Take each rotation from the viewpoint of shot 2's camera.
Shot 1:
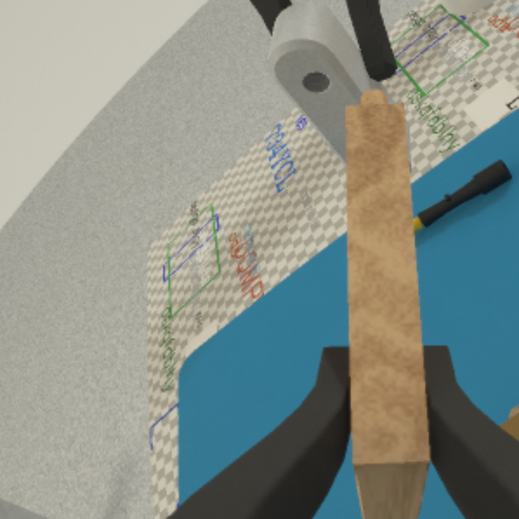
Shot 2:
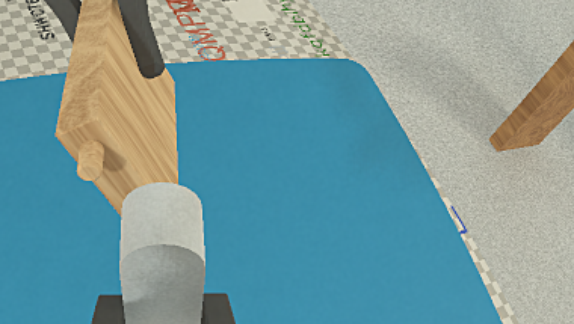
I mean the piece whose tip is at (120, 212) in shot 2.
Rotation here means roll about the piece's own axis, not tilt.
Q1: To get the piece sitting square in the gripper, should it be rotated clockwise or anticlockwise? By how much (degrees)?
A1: 0°
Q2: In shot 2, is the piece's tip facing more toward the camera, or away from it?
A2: toward
